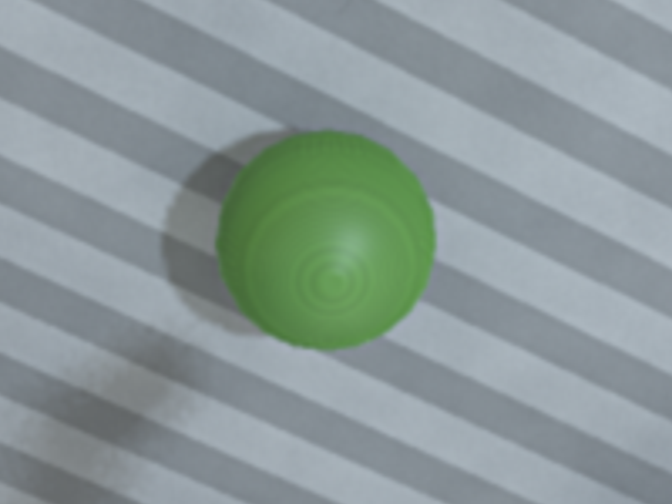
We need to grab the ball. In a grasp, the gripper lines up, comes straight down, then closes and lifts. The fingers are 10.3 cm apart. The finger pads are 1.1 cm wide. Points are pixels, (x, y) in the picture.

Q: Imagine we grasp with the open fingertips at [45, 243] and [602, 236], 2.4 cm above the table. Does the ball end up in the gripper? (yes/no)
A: yes
